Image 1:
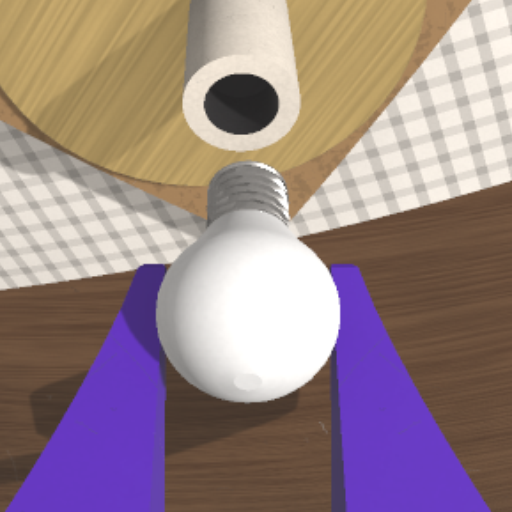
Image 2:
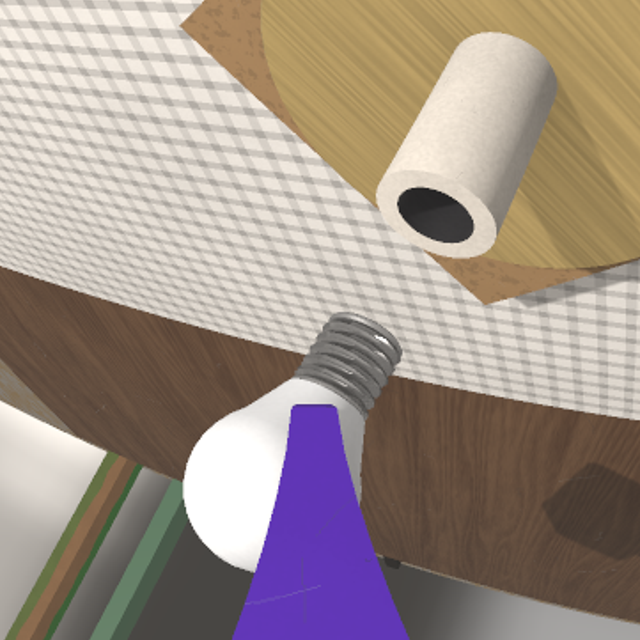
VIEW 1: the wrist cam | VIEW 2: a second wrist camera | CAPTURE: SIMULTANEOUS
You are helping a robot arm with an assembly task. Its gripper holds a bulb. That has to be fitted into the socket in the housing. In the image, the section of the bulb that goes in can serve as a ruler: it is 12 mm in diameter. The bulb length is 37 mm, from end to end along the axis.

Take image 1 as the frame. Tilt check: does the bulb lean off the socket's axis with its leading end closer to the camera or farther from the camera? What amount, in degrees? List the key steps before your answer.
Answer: Leading end at [248, 190]
30 mm back along its center line: [248, 337]
If it were straight, that would be at [254, 343]
The difference has a component of 5.7 px closer to the camera
At about 5.12 px/mm, that's 5.7 / 5.12 = 1.1 mm
Its back end leans asin(1.1 / 30) = 2° that way, so its leading end points farther from the camera
Answer: farther, 2°
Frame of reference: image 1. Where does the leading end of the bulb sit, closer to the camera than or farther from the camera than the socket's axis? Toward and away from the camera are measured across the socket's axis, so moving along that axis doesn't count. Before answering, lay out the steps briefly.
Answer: Image 1: leading end at [248, 190], socket at [241, 104]
Image 2: leading end at [366, 335], socket at [435, 216]
Let g be the gap along the axis, d the offset away from image 1's camera, and s the offset to the right in image 1
s ≈ 0.5 mm
In image 1 it looks 12.9 mm out along the axis: 0.56 g + 0.83 d = 12.9
In image 2 it looks 19.4 mm out along the axis: 0.82 g - 0.07 d - 0.57 s = 19.4
Solving: g = 24.0 mm, d = -0.6 mm
Answer: closer
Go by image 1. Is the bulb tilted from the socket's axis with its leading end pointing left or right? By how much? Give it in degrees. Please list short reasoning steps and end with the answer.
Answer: Leading end at [248, 190]
30 mm back along its center line: [248, 337]
If it were straight, that would be at [254, 343]
The difference has a component of 6.4 px left
At about 8.35 px/mm, that's 6.4 / 8.35 = 0.8 mm
Its back end leans asin(0.8 / 30) = 2° that way, so its leading end points right
Answer: right, 2°
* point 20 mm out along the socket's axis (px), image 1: [244, 177]
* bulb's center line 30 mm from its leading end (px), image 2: [255, 514]
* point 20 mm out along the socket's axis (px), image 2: [382, 317]
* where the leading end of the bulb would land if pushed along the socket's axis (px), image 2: [431, 212]
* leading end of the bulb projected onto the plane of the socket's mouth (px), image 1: [244, 101]
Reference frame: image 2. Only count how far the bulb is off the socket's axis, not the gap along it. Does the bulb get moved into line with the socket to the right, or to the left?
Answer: right
